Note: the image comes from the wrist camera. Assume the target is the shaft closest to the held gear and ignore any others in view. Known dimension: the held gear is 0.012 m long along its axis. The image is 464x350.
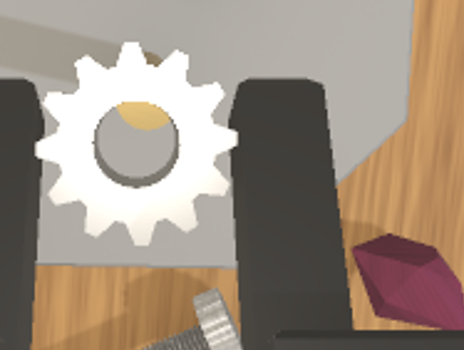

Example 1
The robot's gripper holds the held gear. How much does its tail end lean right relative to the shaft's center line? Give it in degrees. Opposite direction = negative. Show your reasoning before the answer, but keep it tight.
Leading end at (136, 138)
10 mm back along its center line: (136, 143)
If it were straight, that would be at (136, 152)
The difference has a component of 0.2 px left
At about 8.01 px/mm, that's 0.2 / 8.01 = 0.0 mm
Its tail end leans asin(0.0 / 10) = 0° that way
Final answer: 0
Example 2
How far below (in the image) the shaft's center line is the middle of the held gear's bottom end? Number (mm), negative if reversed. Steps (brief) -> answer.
Leading end at (136, 138), shaft at (147, 98)
Gap along the axis ≈ 20.2 mm
Pushed straight on, it lands at (136, 116)
Its miss has a component of 18.1 px down in the image
Scale that way ≈ 6.02 px/mm
Offset = 18.1 / 6.02 = 3.0 mm
Final answer: +3.0
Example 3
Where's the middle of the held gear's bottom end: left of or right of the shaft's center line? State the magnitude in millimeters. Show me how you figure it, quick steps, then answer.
Leading end at (136, 138), shaft at (147, 98)
Gap along the axis ≈ 20.2 mm
Pushed straight on, it lands at (136, 116)
Its miss has a component of 11.3 px left
Scale that way ≈ 6.07 px/mm
Offset = 11.3 / 6.07 = 1.9 mm
Final answer: left, 1.9 mm
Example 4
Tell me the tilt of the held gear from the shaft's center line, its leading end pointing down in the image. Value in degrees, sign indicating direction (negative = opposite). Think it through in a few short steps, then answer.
Leading end at (136, 138)
10 mm back along its center line: (136, 143)
If it were straight, that would be at (136, 152)
The difference has a component of 9.8 px up in the image
At about 7.89 px/mm, that's 9.8 / 7.89 = 1.2 mm
Its tail end leans asin(1.2 / 10) = 7° that way, so its leading end points down in the image
Final answer: +7
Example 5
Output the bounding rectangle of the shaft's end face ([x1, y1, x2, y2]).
[115, 67, 179, 130]
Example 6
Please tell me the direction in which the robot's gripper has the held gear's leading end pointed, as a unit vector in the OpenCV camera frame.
[0.00, 0.01, 1.00]
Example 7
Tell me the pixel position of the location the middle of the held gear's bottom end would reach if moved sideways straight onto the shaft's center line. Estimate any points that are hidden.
(149, 117)
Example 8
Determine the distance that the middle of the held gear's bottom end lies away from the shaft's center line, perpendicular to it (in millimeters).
3.5 mm
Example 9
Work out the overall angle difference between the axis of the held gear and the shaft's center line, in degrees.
7°
